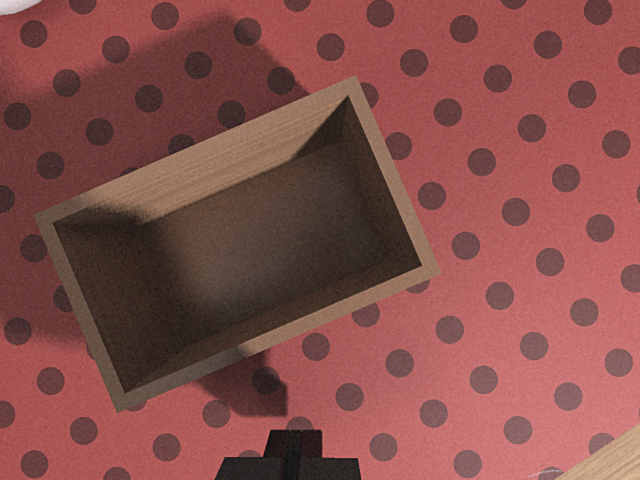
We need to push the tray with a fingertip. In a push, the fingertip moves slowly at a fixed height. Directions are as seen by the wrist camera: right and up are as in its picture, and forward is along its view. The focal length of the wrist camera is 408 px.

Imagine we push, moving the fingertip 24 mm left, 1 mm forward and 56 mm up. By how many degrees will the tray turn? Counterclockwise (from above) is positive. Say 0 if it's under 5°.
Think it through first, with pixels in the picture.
The push goes from [296, 446] to [230, 291].
In the picture, it goes mostly up.
The center of mass is at [255, 243].
The push's line passes left of the center of mass.
Pushing up, left of the center of mass, turns it clockwise.
Answer: -24
